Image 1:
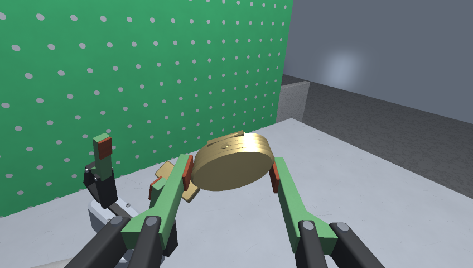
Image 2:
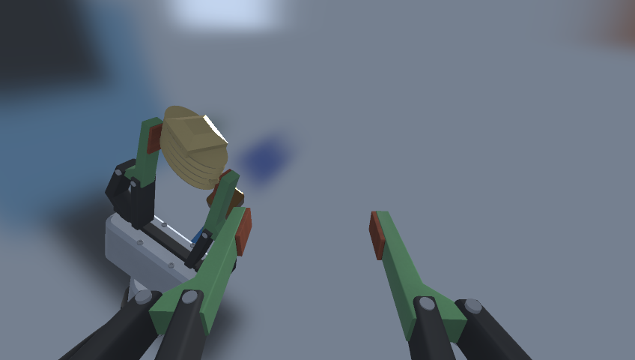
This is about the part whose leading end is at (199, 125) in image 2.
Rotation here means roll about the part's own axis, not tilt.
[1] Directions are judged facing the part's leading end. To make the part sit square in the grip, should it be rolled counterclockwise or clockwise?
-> Counterclockwise
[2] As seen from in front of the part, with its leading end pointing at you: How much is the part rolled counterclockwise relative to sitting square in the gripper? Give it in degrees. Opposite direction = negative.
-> -19
